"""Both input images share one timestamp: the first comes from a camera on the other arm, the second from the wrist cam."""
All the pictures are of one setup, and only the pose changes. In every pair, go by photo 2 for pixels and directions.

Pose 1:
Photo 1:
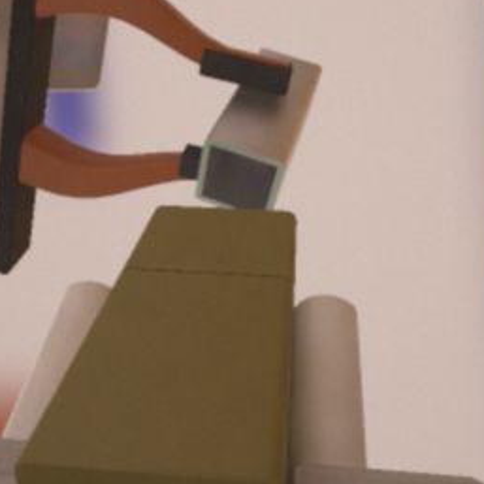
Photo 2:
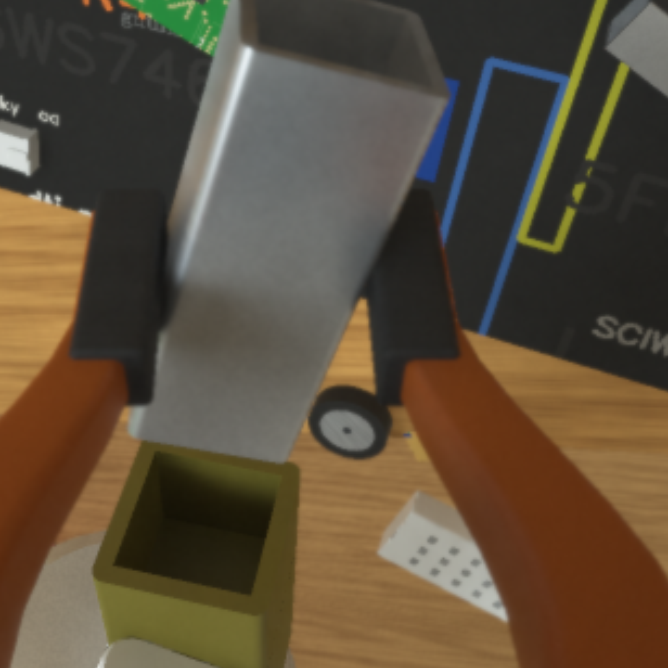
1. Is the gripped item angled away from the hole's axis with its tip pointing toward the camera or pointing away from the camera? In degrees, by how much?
Toward, 6 degrees

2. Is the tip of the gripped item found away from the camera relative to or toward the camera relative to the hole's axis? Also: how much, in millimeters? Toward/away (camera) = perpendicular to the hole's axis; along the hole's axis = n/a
Toward, 2.6 mm

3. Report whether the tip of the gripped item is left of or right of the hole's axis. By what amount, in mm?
Right, 2.4 mm

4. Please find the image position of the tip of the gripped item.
[210, 391]

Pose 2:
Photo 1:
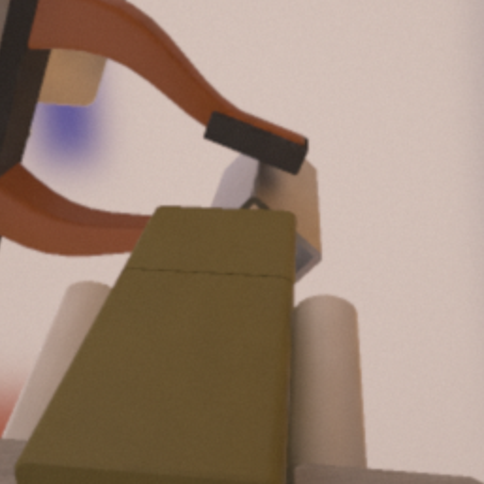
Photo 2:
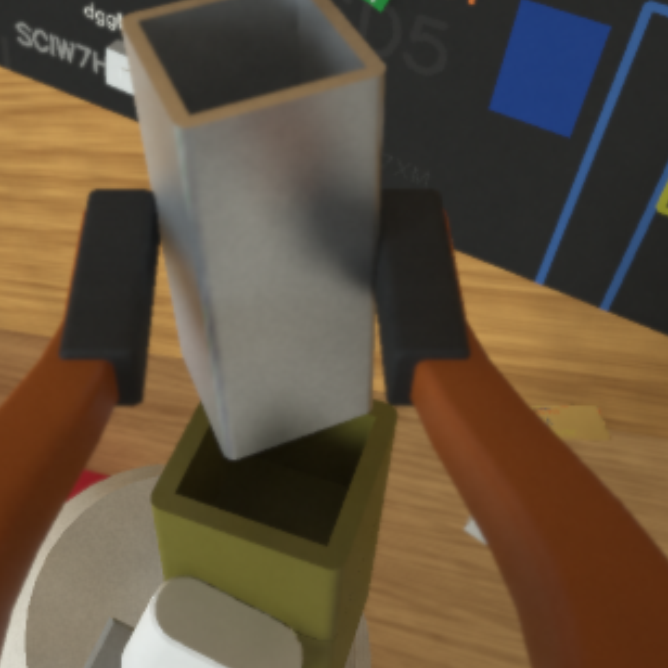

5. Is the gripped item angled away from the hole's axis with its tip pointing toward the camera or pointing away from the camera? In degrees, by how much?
Toward, 1 degree

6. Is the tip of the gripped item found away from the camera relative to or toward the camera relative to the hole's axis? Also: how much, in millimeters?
Away, 5.6 mm

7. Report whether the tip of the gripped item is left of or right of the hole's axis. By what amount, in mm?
Left, 0.7 mm

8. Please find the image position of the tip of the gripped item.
[274, 377]

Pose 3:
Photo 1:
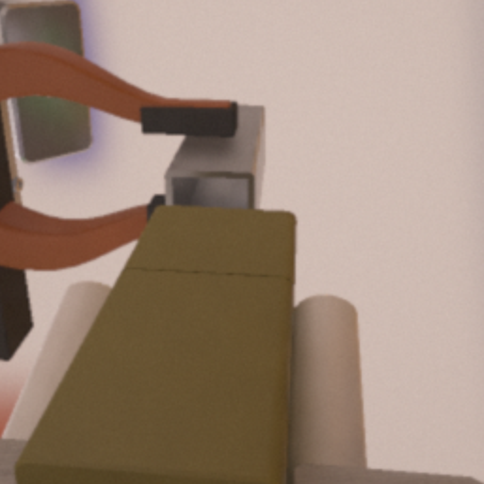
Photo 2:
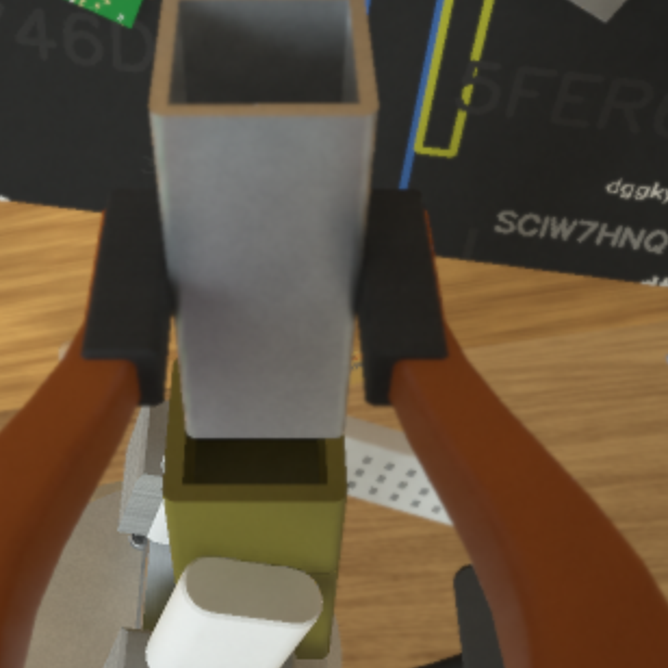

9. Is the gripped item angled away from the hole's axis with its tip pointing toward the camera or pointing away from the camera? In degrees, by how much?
Away, 2 degrees

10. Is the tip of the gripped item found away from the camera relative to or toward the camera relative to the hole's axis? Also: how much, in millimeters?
Toward, 6.2 mm

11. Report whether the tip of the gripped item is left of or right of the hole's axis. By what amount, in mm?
Right, 1.4 mm

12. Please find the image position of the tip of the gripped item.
[265, 373]

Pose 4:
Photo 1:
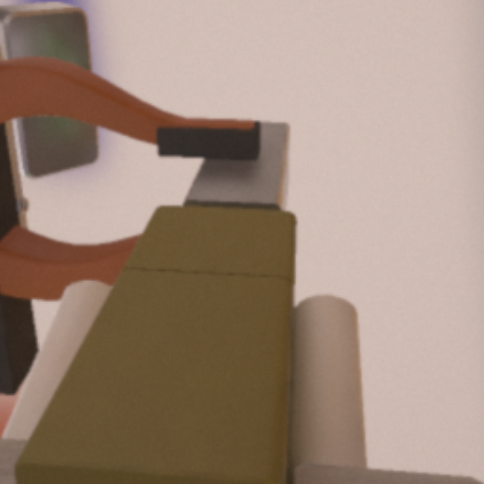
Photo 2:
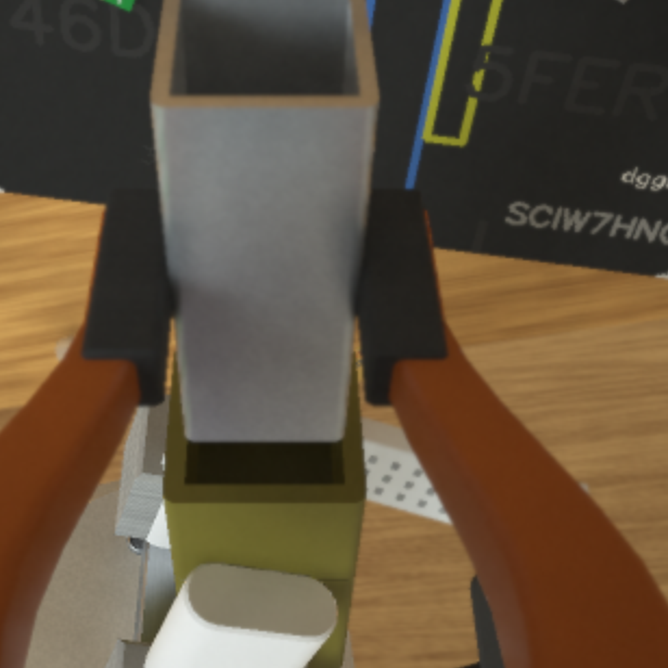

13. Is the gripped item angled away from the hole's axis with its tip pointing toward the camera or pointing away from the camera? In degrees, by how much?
0 degrees

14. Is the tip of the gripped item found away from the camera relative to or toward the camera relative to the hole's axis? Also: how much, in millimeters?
0.0 mm

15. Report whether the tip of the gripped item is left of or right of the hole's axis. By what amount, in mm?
0.0 mm

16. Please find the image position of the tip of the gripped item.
[264, 377]

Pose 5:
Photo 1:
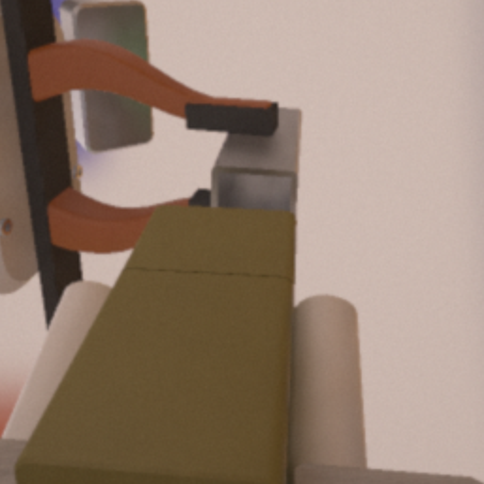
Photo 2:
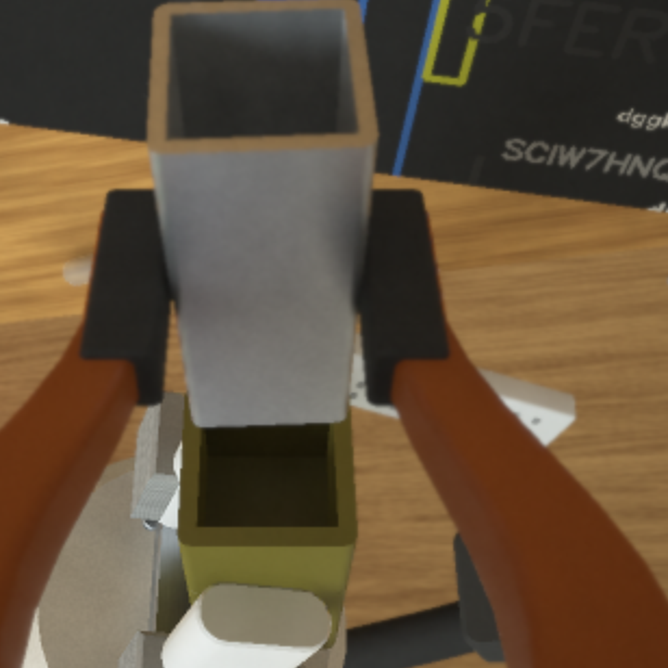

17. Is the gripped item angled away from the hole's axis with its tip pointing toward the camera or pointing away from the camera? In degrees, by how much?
0 degrees

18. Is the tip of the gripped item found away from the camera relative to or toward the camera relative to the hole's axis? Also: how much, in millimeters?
Away, 2.8 mm

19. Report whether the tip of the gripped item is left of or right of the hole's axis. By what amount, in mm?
Left, 0.1 mm

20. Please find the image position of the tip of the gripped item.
[267, 357]
